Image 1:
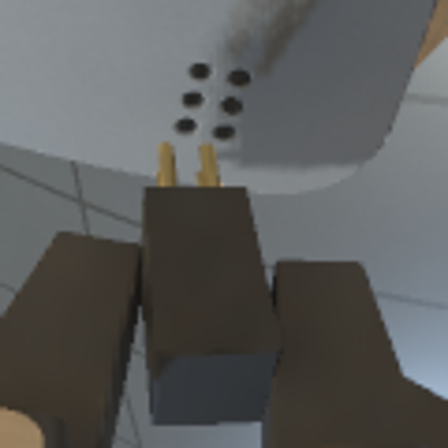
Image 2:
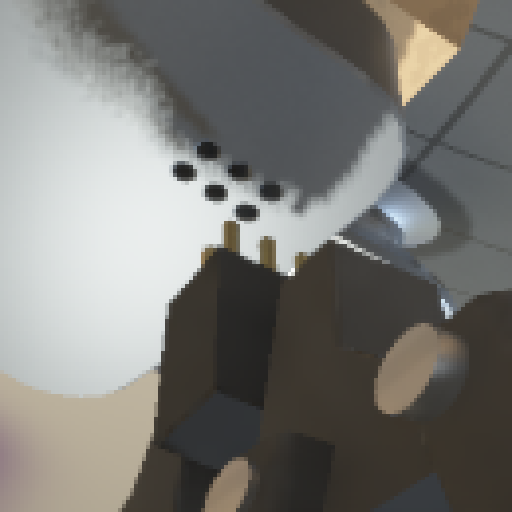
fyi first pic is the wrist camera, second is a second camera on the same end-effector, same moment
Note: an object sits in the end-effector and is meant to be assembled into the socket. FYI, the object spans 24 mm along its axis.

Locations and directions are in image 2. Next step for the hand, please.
Tilt the object's rear end 4° left and 6° to the far side, pivoting on its leading end. Twist it 7° clockwise, as seen from its rear end. Shift the object 3.4 mm left and 3.9 mm to the near side. Then push it straight in.
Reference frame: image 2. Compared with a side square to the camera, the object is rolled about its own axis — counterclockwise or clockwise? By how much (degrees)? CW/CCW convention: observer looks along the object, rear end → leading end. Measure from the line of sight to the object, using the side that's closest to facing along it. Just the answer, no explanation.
clockwise, 32°
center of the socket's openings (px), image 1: x=213, y=103
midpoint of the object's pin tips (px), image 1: x=183, y=174
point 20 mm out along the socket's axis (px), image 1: x=207, y=259
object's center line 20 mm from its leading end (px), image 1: x=207, y=349
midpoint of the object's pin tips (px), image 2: x=256, y=255
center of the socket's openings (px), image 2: x=227, y=182
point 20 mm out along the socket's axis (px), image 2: x=197, y=334
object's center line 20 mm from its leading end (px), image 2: x=261, y=409
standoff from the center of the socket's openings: 5.3 mm
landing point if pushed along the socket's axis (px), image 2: x=260, y=219
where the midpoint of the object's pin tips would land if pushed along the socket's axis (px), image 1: x=186, y=138
